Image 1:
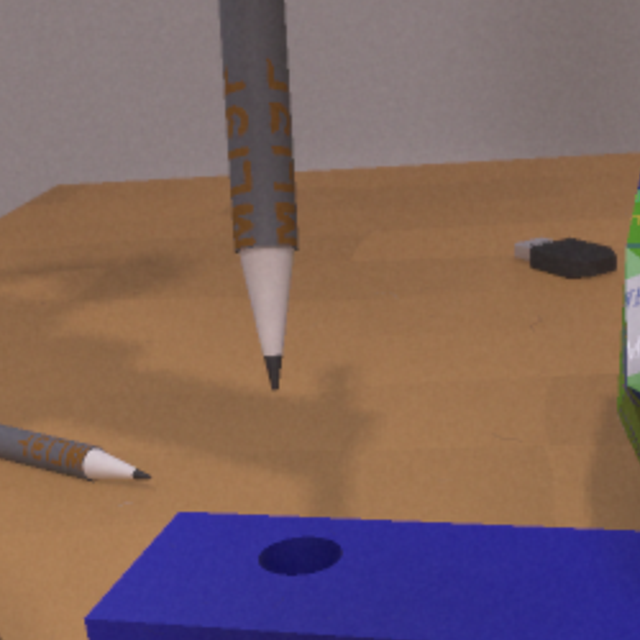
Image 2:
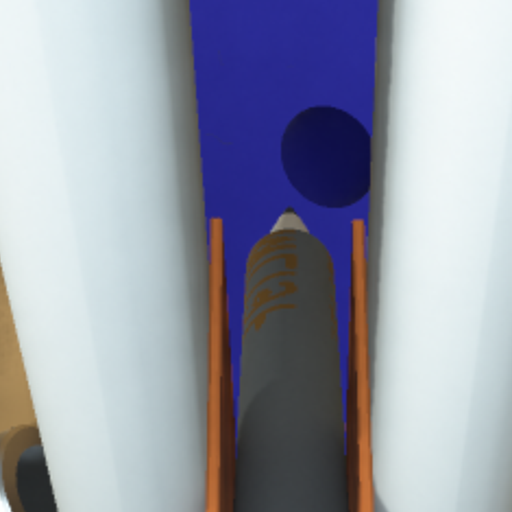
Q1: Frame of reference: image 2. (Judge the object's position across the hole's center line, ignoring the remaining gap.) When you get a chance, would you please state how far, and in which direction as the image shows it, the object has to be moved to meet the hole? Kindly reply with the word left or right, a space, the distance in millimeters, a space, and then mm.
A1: left 4 mm
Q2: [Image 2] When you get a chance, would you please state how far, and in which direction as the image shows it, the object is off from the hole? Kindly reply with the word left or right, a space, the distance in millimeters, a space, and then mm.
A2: right 4 mm
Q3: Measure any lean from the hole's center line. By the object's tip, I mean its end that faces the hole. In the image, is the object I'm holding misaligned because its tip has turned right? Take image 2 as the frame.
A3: No
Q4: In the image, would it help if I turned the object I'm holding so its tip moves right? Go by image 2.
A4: Yes
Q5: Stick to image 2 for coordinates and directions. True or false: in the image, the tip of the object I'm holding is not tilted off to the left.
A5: False
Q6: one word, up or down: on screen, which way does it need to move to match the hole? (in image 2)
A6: down
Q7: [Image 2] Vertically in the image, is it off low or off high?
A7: High
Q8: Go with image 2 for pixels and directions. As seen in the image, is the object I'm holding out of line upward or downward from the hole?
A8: upward
